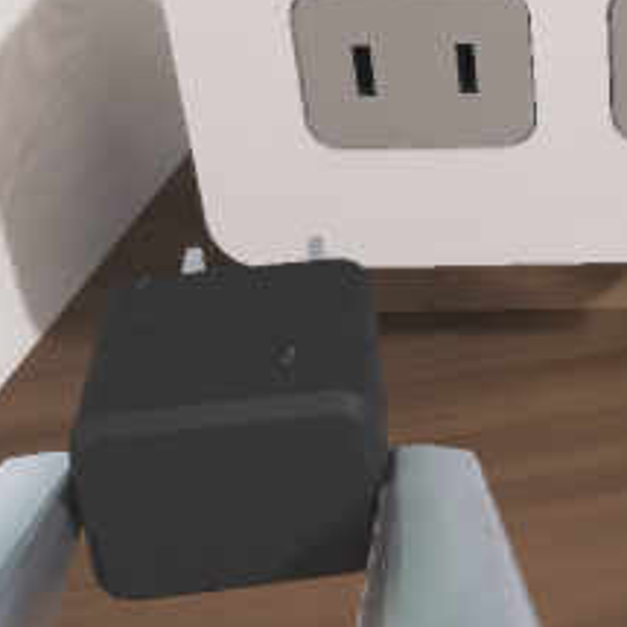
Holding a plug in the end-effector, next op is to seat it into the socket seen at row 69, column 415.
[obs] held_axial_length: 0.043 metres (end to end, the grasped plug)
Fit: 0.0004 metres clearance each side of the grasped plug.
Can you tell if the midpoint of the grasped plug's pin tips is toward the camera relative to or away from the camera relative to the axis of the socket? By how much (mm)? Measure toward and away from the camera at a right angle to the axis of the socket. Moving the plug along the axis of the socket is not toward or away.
Away, 8.8 mm
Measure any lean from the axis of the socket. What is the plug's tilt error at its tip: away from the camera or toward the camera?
The tip is off by 10° away from the camera.
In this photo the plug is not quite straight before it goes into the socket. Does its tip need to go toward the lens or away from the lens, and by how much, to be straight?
Toward the lens, 10°
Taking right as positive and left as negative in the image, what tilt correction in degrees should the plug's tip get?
6°
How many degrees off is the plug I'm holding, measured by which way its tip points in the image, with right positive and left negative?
-6°
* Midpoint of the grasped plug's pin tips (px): (259, 266)
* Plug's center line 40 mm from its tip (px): (235, 484)
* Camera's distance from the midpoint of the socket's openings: 20.4 cm
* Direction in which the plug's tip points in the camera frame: [-0.16, -0.41, 0.90]
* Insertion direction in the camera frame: [-0.01, -0.54, 0.84]
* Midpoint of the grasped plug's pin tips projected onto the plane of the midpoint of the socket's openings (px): (312, 104)
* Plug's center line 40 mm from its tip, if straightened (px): (170, 538)
